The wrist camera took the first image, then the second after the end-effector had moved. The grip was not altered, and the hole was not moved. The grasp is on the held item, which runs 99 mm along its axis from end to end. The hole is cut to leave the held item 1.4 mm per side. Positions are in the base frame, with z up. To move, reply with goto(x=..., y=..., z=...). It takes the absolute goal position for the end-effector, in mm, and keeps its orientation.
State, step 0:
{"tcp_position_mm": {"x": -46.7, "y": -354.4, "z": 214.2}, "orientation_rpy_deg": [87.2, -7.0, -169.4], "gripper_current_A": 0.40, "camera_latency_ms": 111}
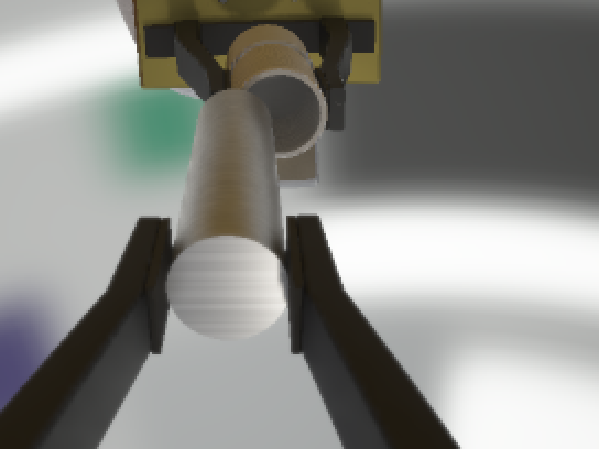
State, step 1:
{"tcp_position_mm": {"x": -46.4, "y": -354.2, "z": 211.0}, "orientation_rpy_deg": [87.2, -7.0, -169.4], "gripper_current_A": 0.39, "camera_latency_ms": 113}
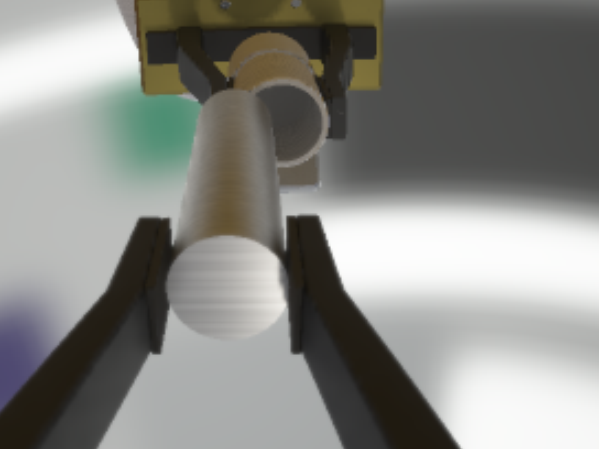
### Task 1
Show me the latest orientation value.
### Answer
[87.2, -7.0, -169.4]
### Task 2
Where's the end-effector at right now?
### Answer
{"x": -46.4, "y": -354.2, "z": 211.0}
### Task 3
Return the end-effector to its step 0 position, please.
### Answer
goto(x=-46.7, y=-354.4, z=214.2)
